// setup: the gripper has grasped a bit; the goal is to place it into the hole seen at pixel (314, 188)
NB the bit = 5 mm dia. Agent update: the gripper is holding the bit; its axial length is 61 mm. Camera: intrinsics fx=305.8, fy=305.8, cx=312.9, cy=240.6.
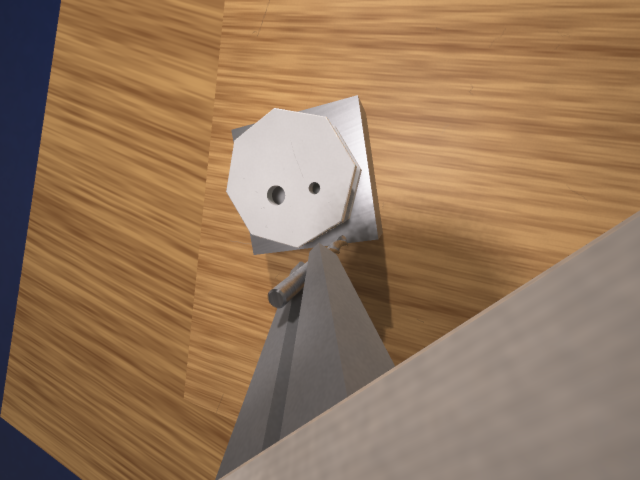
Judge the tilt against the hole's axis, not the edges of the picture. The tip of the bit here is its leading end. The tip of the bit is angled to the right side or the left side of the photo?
It is angled to the right side.

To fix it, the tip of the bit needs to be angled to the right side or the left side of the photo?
It needs to be angled to the left side.

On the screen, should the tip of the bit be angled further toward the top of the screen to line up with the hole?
No

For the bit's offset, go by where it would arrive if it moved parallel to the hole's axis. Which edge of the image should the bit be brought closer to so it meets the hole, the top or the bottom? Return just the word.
top

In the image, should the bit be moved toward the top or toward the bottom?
Top

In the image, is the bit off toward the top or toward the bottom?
Bottom

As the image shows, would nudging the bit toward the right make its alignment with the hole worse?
Yes
